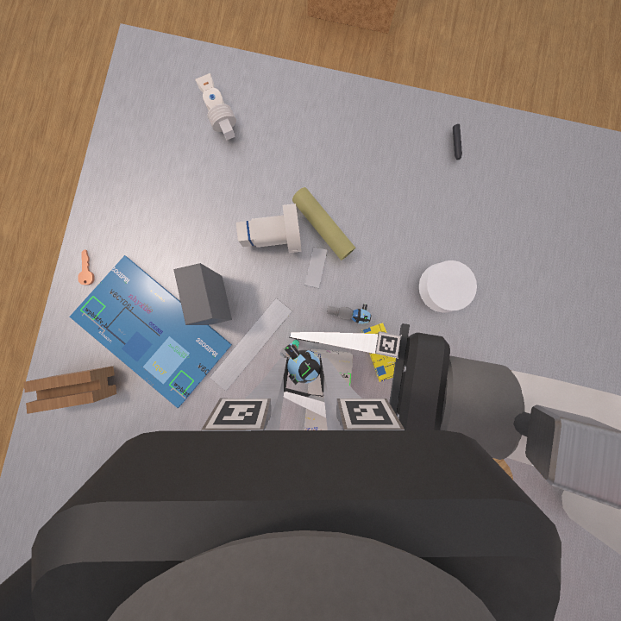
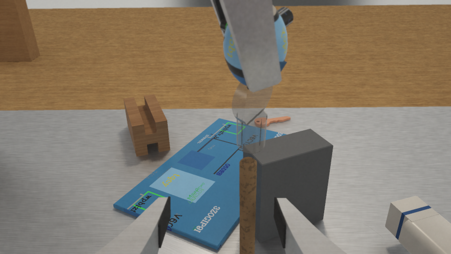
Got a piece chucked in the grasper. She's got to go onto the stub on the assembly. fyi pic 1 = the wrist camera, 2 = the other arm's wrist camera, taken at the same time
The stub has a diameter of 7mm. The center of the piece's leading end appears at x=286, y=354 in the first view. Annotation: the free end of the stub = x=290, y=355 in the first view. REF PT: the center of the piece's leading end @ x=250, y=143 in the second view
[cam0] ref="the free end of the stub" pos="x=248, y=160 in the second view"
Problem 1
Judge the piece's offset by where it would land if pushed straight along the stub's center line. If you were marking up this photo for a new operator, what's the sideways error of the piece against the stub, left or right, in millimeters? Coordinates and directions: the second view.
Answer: Right, 0.9 mm
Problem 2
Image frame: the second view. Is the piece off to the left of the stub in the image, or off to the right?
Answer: It's off to the right.
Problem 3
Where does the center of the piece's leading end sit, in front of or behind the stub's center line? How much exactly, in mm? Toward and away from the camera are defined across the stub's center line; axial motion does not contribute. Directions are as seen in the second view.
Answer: Behind, 2.9 mm
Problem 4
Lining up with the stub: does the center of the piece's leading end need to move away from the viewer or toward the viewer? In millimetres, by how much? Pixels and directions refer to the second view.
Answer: Toward, 2.9 mm
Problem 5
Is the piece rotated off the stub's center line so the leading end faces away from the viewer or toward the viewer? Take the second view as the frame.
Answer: Away
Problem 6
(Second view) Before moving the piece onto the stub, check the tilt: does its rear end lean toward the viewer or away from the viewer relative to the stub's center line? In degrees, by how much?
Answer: Toward, 17.4 degrees
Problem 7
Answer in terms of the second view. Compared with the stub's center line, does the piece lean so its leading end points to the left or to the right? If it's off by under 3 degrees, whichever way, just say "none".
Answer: none
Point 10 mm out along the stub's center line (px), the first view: x=290, y=356
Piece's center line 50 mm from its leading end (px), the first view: x=306, y=367
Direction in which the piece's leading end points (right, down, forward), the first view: [-0.32, 0.00, 0.95]
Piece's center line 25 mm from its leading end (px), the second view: x=252, y=95
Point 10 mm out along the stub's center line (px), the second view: x=248, y=138
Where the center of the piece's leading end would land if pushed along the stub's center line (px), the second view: x=250, y=156
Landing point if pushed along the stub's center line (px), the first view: x=287, y=353
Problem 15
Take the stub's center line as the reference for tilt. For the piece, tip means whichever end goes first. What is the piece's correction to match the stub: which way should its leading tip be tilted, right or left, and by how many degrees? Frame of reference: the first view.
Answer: Right, 17.1 degrees
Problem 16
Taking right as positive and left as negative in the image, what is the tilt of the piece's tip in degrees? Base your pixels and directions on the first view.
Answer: -17.1°
